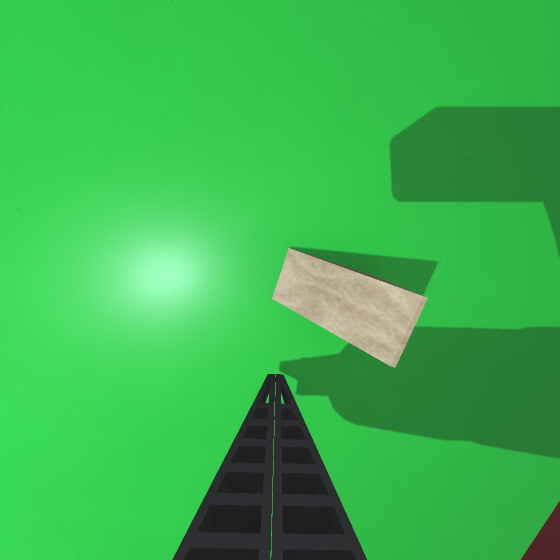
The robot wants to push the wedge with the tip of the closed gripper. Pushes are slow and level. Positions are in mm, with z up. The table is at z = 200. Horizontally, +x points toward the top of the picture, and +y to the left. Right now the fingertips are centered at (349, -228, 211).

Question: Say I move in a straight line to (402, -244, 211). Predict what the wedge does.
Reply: It slides, and turns clockwise by about 30° (seen from above).

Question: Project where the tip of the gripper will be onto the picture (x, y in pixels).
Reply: (305, 286)

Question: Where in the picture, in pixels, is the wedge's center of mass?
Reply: (343, 298)

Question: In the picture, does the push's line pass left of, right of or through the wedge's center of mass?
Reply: Left of it
